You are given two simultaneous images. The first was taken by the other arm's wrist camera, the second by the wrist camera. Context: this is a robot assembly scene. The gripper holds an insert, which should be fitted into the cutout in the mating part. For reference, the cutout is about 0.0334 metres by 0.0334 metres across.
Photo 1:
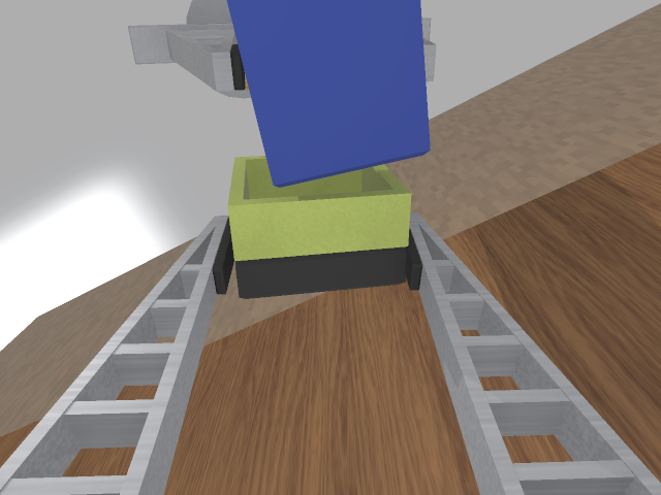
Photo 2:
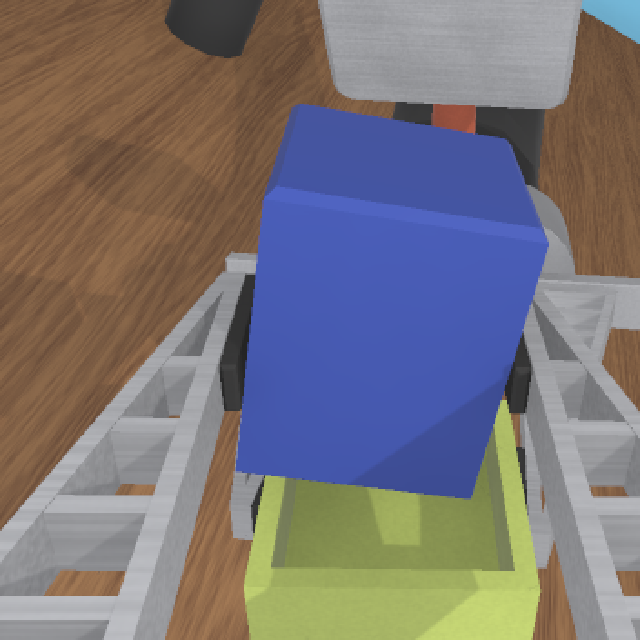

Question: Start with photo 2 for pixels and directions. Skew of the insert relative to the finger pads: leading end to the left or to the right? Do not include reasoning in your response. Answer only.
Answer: Left

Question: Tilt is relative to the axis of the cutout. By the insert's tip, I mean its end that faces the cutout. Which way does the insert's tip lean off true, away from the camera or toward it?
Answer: Toward

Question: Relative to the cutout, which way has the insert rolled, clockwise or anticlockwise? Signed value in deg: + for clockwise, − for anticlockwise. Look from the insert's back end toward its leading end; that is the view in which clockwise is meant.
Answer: -1

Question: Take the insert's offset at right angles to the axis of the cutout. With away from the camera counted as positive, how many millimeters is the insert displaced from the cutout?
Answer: 6.9 mm

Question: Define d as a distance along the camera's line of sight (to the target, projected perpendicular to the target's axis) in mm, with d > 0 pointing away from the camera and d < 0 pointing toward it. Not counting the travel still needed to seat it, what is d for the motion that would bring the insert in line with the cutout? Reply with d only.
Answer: -6.9

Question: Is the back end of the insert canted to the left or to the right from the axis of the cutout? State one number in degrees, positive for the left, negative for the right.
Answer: -9

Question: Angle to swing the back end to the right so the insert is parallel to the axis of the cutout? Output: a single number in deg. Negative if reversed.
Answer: -9
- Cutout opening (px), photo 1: (311, 172)
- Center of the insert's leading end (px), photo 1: (338, 150)
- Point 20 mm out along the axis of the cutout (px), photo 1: (308, 89)
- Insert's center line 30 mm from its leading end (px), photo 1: (314, 8)
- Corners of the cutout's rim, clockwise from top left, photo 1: (245, 159), (362, 152), (393, 189), (243, 199)
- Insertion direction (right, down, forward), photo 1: [0.02, 0.90, 0.44]
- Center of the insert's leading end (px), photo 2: (357, 416)
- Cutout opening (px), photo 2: (393, 480)
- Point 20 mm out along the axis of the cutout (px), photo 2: (396, 378)
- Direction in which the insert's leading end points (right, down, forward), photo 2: [-0.18, 0.84, 0.50]
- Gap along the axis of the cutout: 6.9 mm
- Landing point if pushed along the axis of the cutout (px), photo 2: (357, 449)
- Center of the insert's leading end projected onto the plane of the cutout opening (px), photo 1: (338, 179)

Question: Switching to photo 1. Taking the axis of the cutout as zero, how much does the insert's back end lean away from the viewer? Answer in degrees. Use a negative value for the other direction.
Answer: -3
